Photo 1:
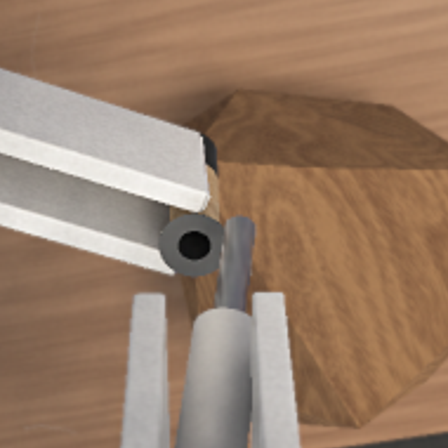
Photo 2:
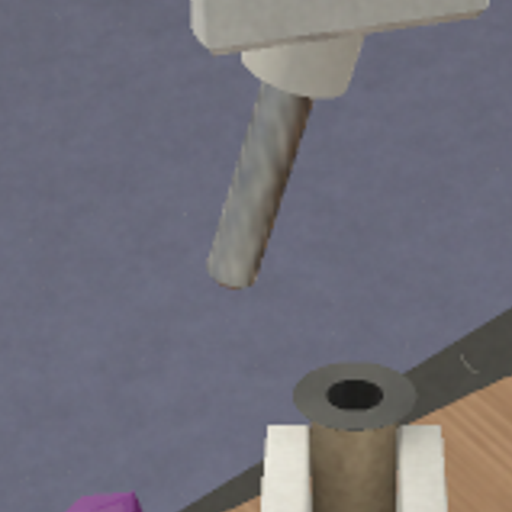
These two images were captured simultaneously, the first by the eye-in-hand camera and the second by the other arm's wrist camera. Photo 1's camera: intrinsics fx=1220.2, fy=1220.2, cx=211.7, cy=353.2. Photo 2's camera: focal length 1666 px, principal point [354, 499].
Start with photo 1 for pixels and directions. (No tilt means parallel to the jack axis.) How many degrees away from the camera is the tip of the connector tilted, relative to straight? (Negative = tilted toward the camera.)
-16°
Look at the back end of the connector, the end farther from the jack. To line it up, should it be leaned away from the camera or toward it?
Toward it
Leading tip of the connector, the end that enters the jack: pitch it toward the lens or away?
Away
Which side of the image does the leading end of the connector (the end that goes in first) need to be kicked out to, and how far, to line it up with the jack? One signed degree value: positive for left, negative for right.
7°
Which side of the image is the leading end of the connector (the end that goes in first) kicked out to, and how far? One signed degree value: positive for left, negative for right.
-7°
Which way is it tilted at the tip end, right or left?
right
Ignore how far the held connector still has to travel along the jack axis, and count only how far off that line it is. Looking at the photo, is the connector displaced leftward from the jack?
No
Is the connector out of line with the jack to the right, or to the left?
right
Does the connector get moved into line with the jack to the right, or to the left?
left
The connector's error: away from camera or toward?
Toward the camera.
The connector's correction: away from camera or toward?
Away from the camera.
